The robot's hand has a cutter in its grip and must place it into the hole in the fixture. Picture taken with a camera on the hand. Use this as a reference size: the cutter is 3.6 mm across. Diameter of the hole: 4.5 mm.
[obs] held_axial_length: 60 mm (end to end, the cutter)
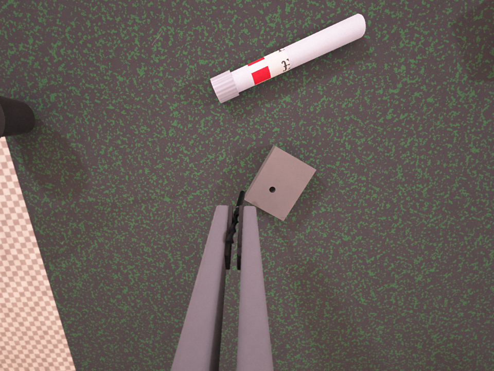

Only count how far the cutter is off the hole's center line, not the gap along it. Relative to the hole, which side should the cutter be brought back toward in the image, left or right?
Right

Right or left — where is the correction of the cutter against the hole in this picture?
Right

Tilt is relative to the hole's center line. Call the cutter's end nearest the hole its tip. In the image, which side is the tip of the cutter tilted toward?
Right

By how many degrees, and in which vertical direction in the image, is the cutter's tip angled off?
4.5° up

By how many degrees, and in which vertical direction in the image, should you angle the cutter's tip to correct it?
4.5° down

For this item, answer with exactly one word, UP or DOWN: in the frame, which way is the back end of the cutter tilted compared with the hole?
DOWN
